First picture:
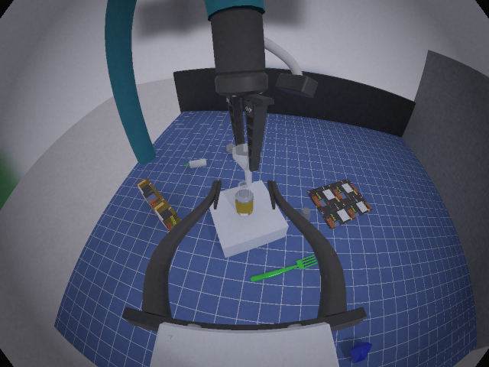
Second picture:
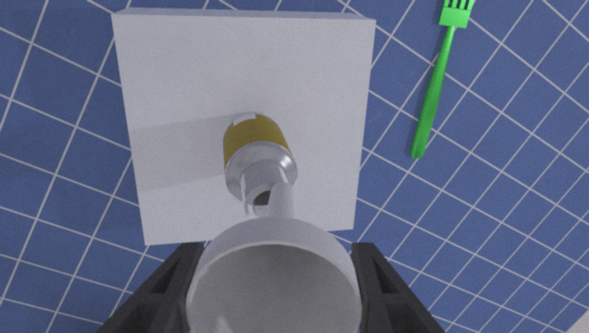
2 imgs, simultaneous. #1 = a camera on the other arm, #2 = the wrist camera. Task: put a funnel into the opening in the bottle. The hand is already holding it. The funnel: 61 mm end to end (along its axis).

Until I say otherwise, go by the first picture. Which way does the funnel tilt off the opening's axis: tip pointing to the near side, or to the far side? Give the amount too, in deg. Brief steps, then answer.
If it were straight, the funnel would be seen about 43° from end-on
It's seen about 54° from end-on
Its back end leans 54 - 43 = 11° to the far side, so its tip points to the near side
Final answer: 11° to the near side

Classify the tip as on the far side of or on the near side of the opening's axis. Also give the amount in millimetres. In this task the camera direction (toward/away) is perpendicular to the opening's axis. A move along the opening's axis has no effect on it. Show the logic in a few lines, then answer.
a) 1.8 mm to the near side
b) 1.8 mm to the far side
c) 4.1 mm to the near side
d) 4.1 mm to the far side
The first picture: tip at (249, 184), opening at (243, 185)
The second picture: tip at (282, 192), opening at (269, 205)
Let g be the gap along the axis, d the offset away from the first picture's camera, and s the offset to the right in the first picture
s ≈ 8.1 mm
In the first picture it looks 0.7 mm out along the axis: 0.68 g + 0.73 d - 0.01 s = 0.7
In the second picture it looks -3.4 mm out along the axis: 0.52 g - 0.46 d - 0.72 s = -3.4
Solving: g = 3.1 mm, d = -1.8 mm
Final answer: a

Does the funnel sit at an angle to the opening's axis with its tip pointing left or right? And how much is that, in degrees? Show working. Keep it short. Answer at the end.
Tip at (249, 184)
50 mm back along its center line: (247, 156)
If it were straight, that would be at (248, 159)
The difference has a component of 1.7 px left
At about 0.71 px/mm, that's 1.7 / 0.71 = 2.4 mm
Its back end leans asin(2.4 / 50) = 3° that way, so its tip points right
Final answer: 3° right
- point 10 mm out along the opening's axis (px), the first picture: (243, 180)
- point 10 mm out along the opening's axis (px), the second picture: (273, 219)
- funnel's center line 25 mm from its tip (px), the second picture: (280, 229)
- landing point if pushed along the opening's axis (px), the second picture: (281, 188)
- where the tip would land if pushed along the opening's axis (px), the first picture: (249, 185)

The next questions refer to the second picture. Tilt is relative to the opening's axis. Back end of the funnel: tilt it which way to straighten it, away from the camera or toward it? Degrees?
Away from the camera, 4°
